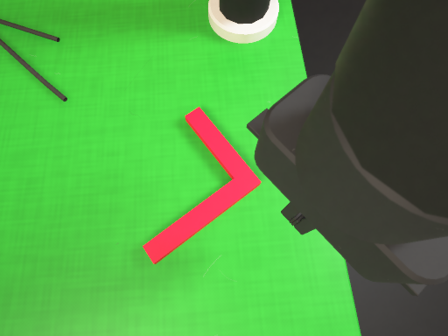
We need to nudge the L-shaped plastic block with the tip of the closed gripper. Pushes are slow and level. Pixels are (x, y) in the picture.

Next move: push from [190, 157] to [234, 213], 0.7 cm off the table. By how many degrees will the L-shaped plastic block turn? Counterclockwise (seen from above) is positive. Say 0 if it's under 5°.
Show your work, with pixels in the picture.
In the picture, it goes mostly down.
The center of mass is at [209, 183].
The push's line passes through the center of mass.
Pushing down, through the center of mass, slides it with almost no turn.
Answer: 0
